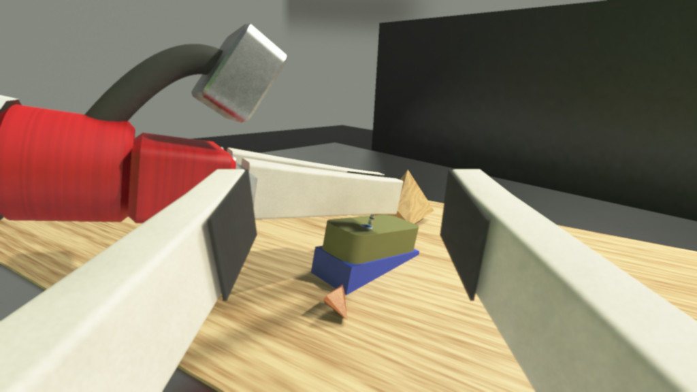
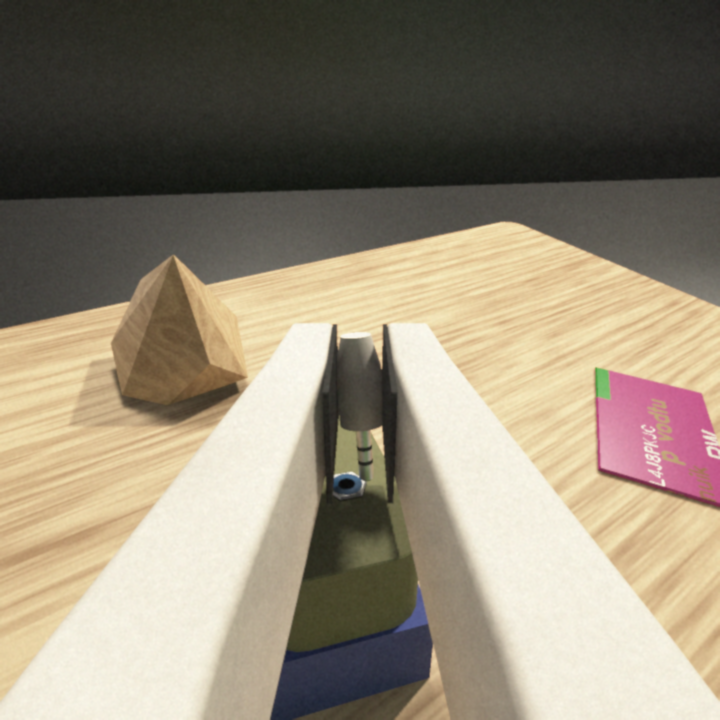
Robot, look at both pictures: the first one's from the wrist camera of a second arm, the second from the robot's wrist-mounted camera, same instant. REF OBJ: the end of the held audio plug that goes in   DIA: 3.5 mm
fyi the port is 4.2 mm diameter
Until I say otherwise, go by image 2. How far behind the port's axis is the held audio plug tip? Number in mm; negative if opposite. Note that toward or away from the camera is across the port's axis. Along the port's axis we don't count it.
-1
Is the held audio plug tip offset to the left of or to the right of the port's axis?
right
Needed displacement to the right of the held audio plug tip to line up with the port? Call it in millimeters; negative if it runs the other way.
-5
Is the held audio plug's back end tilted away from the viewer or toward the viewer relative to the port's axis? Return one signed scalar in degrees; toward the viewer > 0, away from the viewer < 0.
-12
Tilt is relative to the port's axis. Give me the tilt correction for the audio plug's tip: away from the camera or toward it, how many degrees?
Away from the camera, 12°
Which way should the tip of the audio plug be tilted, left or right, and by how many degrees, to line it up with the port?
Left, 4 degrees
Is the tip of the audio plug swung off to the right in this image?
Yes.
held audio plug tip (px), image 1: (369,224)
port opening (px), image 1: (366,225)
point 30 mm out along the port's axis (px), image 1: (374,185)
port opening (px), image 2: (346,483)
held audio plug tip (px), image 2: (366,478)
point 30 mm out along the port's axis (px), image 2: (344,372)
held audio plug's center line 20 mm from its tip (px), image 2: (360,398)
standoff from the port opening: 3 mm
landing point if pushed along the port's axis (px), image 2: (366,487)
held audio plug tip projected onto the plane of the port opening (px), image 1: (369,228)
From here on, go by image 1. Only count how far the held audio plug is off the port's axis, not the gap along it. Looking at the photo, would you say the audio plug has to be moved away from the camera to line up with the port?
Yes
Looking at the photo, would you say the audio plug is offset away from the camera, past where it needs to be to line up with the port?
No
